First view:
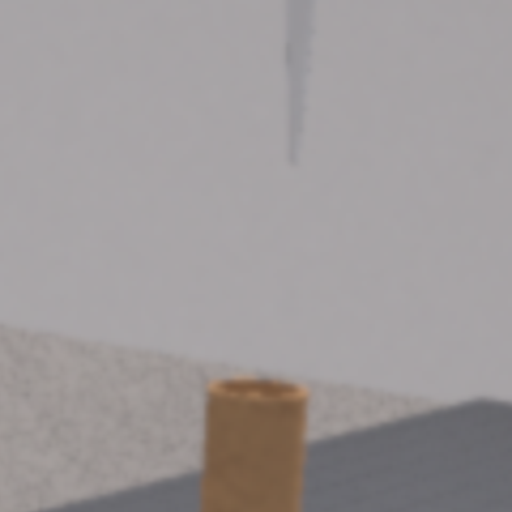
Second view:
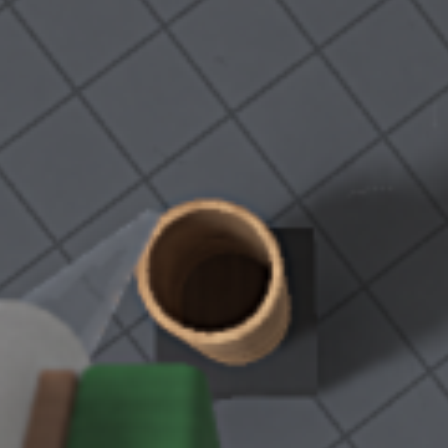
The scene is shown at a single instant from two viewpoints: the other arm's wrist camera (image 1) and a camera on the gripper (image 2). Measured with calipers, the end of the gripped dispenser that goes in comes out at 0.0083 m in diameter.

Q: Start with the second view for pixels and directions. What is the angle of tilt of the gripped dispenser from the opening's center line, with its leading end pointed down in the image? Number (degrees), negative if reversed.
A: -20
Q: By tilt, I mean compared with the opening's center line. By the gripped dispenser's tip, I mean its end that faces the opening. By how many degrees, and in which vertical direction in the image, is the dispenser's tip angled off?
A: 20° up
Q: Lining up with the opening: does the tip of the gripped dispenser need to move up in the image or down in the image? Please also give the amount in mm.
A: 1.6 mm down
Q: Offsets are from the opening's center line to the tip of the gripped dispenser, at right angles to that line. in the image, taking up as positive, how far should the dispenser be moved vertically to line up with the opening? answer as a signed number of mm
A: -1.6 mm
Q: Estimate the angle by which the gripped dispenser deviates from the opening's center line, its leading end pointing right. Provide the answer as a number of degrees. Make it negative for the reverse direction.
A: 5
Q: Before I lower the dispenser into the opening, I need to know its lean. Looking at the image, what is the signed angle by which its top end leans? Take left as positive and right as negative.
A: 5°
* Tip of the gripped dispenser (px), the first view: (293, 163)
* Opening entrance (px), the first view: (257, 387)
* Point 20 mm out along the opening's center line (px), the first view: (265, 276)
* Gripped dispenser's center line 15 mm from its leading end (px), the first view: (297, 80)
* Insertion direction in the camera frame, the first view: [-0.03, 0.97, 0.23]
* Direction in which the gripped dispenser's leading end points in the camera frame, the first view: [-0.07, 0.99, -0.12]
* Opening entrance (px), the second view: (209, 271)
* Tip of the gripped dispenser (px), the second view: (151, 217)
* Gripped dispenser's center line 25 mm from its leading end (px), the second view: (97, 279)
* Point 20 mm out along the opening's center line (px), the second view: (198, 254)
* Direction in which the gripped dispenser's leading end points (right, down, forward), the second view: [0.00, -0.35, 0.94]
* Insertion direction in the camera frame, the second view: [-0.10, -0.01, 0.99]
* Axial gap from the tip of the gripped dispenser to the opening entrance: 40.2 mm
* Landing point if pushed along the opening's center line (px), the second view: (183, 258)
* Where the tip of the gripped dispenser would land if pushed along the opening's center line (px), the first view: (277, 389)
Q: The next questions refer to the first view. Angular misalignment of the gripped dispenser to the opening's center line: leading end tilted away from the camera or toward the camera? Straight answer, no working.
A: Toward
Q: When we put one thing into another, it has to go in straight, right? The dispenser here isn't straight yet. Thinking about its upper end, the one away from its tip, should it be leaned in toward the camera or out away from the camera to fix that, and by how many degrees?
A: In toward the camera, 21 degrees.
